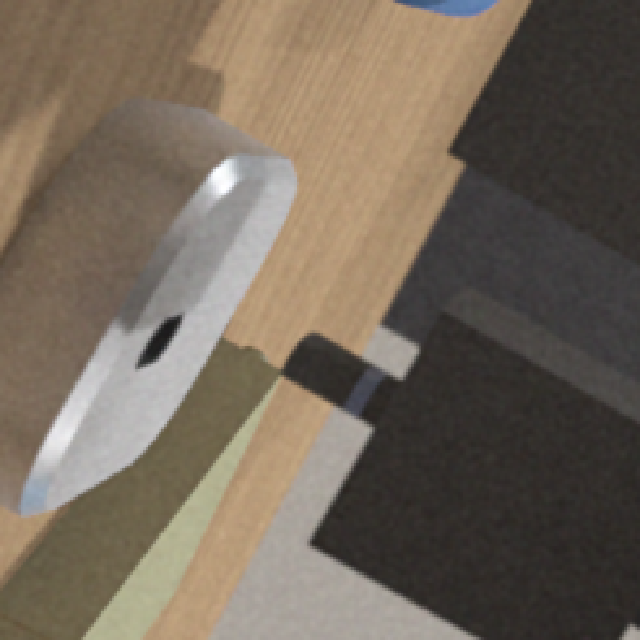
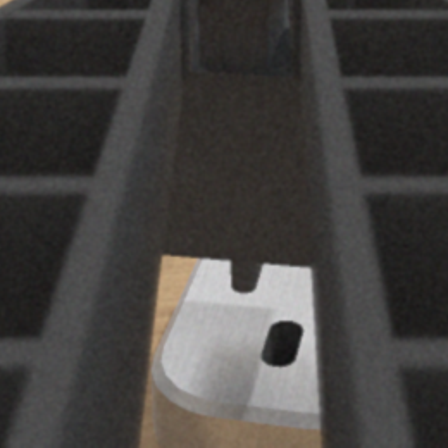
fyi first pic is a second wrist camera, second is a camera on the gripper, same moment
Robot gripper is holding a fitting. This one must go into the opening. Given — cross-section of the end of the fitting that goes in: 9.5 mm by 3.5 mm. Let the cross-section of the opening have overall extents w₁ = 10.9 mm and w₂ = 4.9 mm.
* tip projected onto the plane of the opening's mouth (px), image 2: [247, 339]
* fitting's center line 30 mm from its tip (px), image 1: [609, 529]
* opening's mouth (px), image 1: [160, 341]
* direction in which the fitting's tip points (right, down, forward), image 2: [0.00, 0.95, 0.30]
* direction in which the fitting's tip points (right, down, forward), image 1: [-0.86, -0.50, -0.10]
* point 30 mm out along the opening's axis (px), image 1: [477, 519]
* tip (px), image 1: [296, 352]
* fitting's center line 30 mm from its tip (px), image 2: [246, 68]
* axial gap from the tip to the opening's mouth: 10 mm
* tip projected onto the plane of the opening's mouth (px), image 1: [189, 291]

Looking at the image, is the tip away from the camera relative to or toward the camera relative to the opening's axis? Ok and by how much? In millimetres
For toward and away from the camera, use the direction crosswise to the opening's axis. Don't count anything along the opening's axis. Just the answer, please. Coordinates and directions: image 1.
toward, 1 mm

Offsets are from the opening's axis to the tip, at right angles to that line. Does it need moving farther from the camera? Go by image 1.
Yes.
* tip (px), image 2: [247, 275]
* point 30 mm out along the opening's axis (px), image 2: [283, 143]
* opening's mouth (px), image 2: [282, 343]
